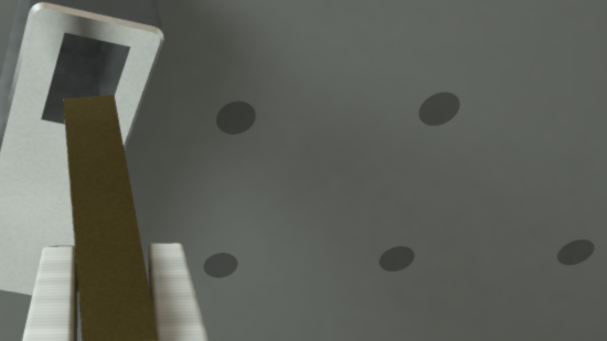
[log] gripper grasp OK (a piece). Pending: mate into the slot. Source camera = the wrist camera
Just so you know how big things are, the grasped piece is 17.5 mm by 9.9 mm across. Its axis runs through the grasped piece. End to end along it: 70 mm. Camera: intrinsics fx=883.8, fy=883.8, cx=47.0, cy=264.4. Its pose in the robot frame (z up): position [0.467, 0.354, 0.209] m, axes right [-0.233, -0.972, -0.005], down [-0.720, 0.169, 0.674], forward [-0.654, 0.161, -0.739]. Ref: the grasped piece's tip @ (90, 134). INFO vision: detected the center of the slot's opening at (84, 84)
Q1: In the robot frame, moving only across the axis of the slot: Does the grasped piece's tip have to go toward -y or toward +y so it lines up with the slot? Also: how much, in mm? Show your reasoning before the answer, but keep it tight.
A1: Move to the right ≈ -0.7 mm, along [-0.16, -0.99, 0.00]
Move further from the camera ≈ 0.9 mm, along [-0.99, 0.16, 0.00]
y: -0.7 × -0.99 + 0.9 × 0.16 = 0.8 mm
Answer: 0.8 mm +y
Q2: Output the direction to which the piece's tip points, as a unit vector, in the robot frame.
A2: [-0.06, 0.05, -1.00]
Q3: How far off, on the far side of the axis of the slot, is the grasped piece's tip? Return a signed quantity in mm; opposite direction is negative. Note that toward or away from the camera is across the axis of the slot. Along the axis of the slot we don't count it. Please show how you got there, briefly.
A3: Tip at (90, 134), slot at (84, 84)
Gap along the axis ≈ 20.6 mm
Pushed straight in, it lands at (87, 80)
Its miss has a component of 3.6 px nearer to the camera
Scale that way ≈ 4.04 px/mm
Offset = 3.6 / 4.04 = 0.9 mm
Answer: -0.9
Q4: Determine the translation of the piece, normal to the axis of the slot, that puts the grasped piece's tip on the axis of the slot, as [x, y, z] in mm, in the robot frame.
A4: [-0.8, 0.9, 0.0]
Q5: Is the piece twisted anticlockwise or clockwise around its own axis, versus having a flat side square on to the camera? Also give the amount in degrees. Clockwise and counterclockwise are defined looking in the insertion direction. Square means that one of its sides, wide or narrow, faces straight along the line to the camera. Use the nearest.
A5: 4 degrees clockwise
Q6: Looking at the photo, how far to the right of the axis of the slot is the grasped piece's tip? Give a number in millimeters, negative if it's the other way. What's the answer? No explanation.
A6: 0.7
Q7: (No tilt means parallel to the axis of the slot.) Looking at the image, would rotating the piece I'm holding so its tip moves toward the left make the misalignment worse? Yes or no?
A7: Yes
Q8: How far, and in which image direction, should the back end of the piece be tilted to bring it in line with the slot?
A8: 2° to the left
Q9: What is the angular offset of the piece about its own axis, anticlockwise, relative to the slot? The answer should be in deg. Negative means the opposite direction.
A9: 18
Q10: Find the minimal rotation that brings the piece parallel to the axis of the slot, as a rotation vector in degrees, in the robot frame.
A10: [-3, -4, 0]
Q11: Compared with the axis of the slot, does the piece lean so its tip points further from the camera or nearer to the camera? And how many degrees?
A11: 4 degrees further
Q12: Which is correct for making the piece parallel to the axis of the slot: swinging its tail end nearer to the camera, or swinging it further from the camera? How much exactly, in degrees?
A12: 4 degrees further
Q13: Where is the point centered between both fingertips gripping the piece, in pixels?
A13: (112, 261)
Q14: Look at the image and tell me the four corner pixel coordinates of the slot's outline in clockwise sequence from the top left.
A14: (64, 32), (130, 46), (102, 132), (40, 119)
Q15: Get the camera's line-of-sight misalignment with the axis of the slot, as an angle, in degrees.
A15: 31
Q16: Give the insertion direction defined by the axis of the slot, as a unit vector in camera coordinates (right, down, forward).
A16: [0.01, -0.67, 0.74]
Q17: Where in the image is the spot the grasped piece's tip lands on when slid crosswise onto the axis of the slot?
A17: (86, 138)
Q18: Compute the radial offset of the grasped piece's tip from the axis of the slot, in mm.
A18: 1.2
